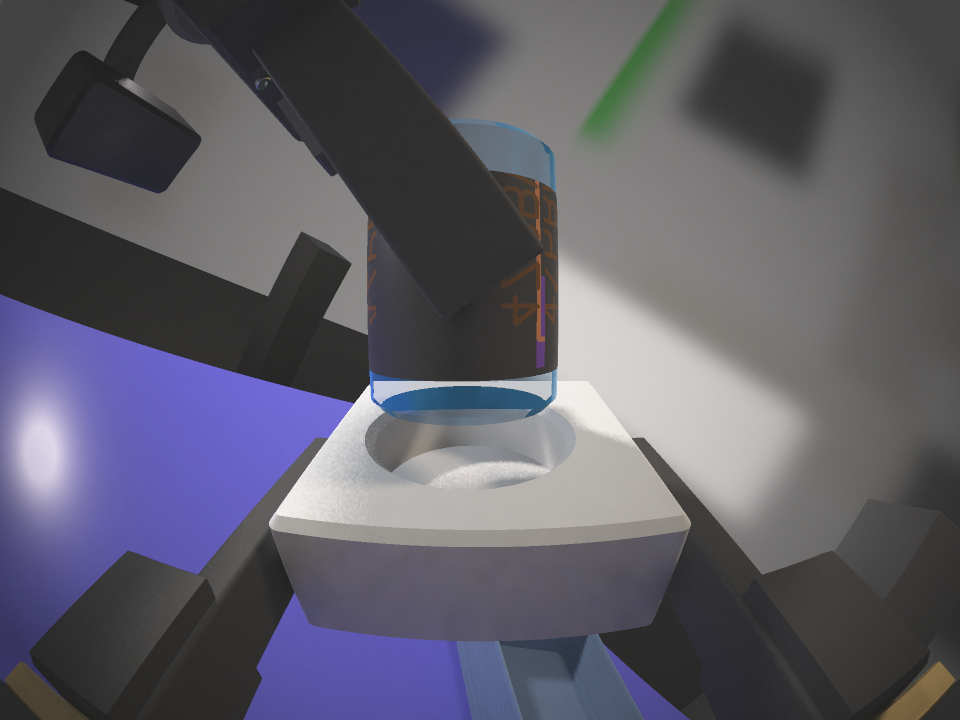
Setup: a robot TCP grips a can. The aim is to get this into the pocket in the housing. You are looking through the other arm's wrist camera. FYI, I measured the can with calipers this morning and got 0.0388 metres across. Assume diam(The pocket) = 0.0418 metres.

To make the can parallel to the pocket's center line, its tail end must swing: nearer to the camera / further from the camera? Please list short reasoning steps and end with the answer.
If it were straight, the can would be seen about 68° from end-on
It's seen about 77° from end-on
Its tail end leans 77 - 68 = 9° further from the camera, so its leading end points nearer to the camera
Answer: nearer
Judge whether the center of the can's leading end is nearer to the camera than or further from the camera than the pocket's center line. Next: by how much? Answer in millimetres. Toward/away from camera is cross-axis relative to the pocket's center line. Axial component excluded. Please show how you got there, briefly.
Leading end at (463, 401), pocket at (470, 429)
Gap along the axis ≈ 6.8 mm
Pushed straight in, it lands at (464, 430)
Its miss has a component of 0.6 px nearer to the camera
Scale that way ≈ 2.03 px/mm
Offset = 0.6 / 2.03 = 0.3 mm
Answer: 0.3 mm nearer
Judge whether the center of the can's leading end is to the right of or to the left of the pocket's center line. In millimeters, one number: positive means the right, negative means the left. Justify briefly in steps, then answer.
Leading end at (463, 401), pocket at (470, 429)
Gap along the axis ≈ 6.8 mm
Pushed straight in, it lands at (464, 430)
Its miss has a component of 5.9 px to the left
Scale that way ≈ 4.6 px/mm
Offset = 5.9 / 4.6 = 1.3 mm
Answer: -1.3
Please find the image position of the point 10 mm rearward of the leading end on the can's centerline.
(463, 354)
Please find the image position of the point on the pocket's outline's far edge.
(469, 395)
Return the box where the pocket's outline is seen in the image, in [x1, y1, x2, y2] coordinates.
[374, 395, 566, 482]
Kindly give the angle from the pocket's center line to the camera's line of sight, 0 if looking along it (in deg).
64
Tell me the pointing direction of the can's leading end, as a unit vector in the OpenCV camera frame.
[0.01, 0.99, 0.13]
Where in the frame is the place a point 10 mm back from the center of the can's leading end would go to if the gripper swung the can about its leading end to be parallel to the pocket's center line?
(463, 356)
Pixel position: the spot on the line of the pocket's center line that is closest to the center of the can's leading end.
(469, 401)
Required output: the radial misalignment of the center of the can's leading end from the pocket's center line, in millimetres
1.3
